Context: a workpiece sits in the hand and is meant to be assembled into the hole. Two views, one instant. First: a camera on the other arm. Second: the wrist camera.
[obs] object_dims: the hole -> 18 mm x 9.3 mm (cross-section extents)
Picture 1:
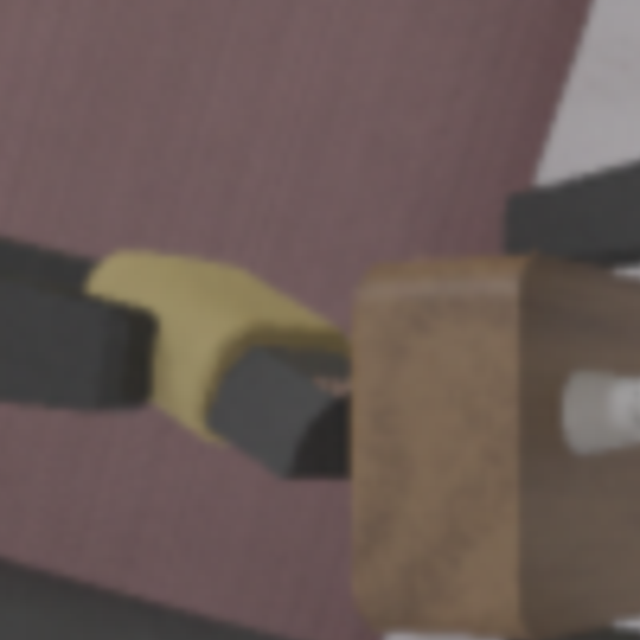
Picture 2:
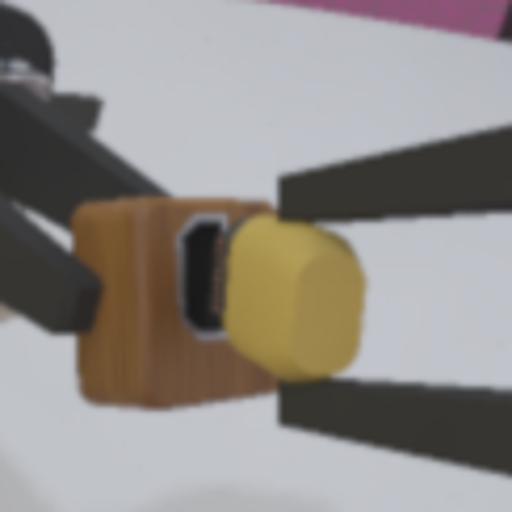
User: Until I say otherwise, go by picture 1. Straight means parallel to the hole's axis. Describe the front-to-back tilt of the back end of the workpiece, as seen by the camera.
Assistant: Leaning away from the camera
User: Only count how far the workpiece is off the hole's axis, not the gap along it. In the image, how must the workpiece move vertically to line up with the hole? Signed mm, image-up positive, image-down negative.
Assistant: +3 mm
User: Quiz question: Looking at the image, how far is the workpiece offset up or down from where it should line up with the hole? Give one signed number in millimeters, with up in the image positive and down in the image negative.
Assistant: -3 mm
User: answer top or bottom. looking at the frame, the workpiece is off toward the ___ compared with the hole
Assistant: bottom
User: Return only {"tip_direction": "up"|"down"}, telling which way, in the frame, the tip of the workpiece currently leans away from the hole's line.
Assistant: {"tip_direction": "down"}
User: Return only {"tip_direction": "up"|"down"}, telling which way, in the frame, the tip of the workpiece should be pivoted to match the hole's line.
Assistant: {"tip_direction": "up"}
